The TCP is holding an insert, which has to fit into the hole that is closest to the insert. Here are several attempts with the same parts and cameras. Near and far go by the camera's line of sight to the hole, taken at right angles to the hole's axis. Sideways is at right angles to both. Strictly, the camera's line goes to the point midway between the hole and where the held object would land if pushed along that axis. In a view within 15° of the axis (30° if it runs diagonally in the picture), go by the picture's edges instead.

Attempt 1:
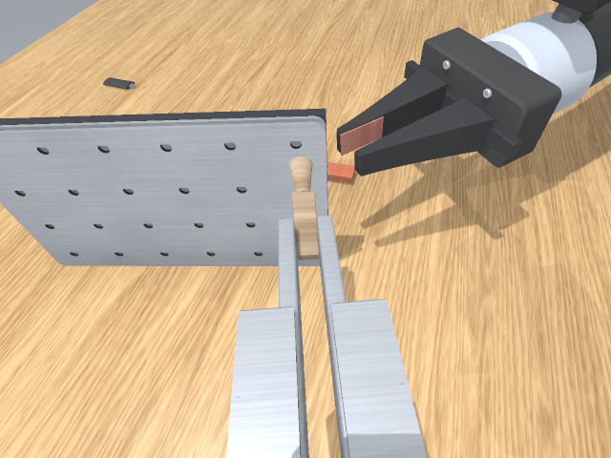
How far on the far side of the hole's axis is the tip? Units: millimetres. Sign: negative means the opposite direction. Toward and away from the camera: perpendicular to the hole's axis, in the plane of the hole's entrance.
-2

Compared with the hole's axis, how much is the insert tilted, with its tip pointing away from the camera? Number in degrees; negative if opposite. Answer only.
6.9
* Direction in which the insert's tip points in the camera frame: [-0.05, -0.70, 0.72]

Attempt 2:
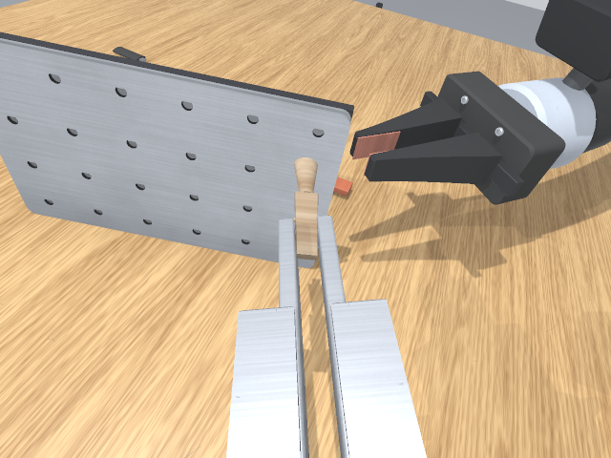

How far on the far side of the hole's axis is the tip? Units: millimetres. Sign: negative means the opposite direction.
4

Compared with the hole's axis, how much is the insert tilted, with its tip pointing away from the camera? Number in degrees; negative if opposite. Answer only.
2.9

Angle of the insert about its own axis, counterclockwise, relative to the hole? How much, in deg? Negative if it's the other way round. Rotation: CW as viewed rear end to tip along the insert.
1.1
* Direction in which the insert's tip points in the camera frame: [0.00, -0.69, 0.72]

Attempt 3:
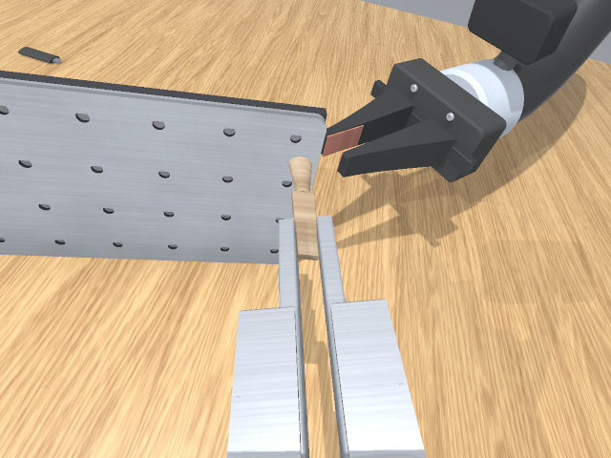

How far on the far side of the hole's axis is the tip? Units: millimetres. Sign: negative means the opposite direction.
-3

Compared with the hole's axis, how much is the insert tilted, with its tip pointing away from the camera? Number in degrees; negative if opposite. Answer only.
4.6
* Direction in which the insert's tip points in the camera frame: [-0.05, -0.70, 0.72]

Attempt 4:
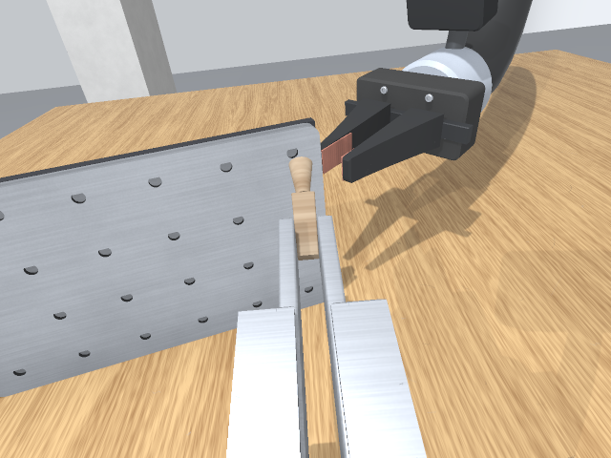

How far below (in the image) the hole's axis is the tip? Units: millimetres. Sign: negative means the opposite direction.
-1

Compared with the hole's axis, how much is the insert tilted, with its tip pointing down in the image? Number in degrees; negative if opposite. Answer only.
-11.8

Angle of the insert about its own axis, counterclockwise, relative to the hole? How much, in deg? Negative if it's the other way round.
0.0
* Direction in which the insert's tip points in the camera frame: [-0.05, -0.70, 0.72]

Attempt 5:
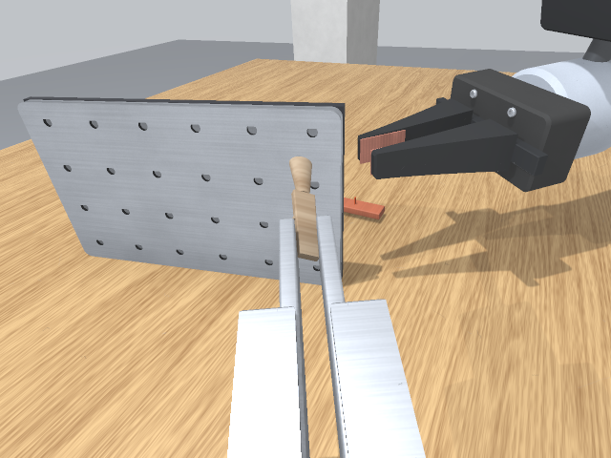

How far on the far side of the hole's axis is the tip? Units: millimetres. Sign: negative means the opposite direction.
3

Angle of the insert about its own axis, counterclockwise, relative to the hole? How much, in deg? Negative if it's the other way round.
-24.8
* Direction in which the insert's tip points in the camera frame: [-0.05, -0.70, 0.72]
